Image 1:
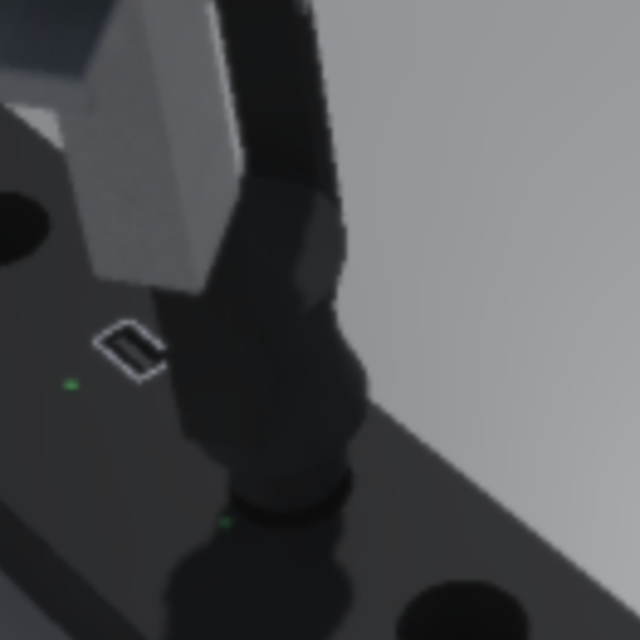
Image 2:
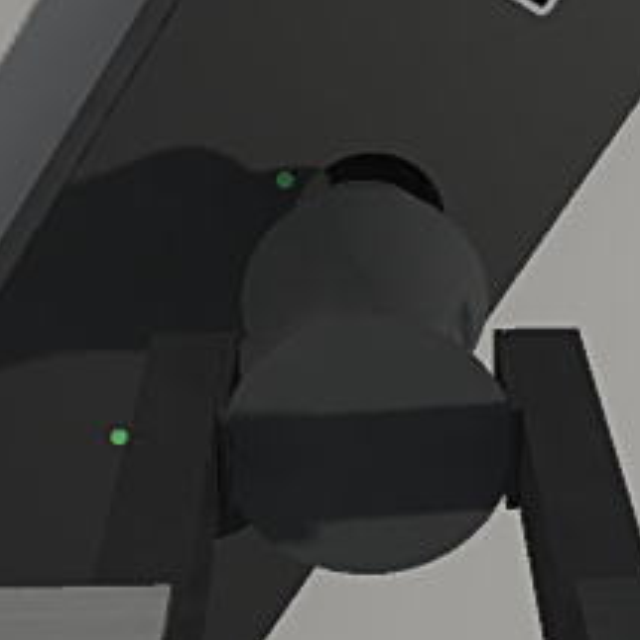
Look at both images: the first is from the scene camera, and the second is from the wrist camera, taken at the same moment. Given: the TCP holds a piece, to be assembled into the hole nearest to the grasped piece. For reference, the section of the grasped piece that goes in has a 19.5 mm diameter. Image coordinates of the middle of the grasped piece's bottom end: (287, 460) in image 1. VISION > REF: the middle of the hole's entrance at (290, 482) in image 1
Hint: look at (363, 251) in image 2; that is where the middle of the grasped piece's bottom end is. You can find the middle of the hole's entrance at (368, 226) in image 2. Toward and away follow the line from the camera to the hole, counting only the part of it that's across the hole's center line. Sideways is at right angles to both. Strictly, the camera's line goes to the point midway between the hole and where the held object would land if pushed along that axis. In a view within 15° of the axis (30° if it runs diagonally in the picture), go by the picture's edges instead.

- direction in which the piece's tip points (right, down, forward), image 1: [0.10, 0.67, 0.74]

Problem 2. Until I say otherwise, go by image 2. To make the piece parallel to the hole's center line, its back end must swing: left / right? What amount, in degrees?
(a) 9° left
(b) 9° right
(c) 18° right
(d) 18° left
b
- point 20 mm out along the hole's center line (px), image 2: (399, 285)
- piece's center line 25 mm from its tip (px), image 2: (365, 336)
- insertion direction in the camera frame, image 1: [0.06, 0.78, 0.62]
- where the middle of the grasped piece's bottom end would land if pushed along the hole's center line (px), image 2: (353, 232)
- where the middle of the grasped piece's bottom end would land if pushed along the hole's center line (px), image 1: (290, 492)
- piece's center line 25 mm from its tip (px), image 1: (269, 361)
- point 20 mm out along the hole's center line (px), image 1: (281, 389)
